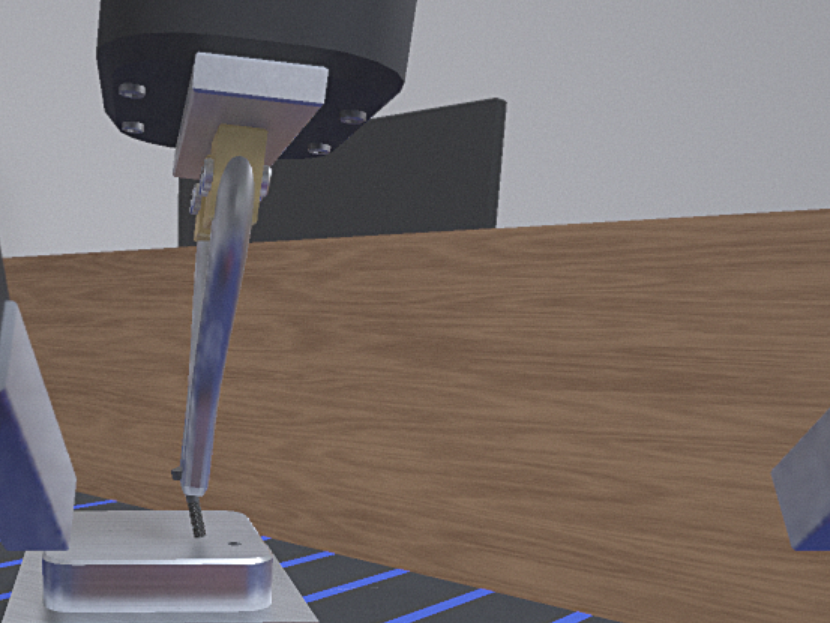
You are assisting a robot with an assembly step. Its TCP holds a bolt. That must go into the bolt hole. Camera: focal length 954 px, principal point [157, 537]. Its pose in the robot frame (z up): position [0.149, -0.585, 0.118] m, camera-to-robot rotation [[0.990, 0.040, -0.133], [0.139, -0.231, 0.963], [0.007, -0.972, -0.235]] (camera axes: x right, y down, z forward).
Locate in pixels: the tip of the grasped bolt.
[200, 536]
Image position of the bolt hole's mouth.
[234, 543]
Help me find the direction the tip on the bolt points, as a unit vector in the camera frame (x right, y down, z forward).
[0.20, 0.96, 0.22]
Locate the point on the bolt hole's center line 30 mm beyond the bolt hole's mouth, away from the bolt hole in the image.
[237, 410]
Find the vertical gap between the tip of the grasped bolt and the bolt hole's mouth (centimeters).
0.1
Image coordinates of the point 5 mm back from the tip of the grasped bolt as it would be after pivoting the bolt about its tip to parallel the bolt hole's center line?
[200, 514]
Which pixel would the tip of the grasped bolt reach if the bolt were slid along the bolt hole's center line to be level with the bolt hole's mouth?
[200, 541]
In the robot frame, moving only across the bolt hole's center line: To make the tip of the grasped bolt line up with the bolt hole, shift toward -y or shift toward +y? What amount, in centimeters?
0.1 cm -y
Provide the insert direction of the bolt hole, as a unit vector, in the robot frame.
[0.00, 0.00, -1.00]
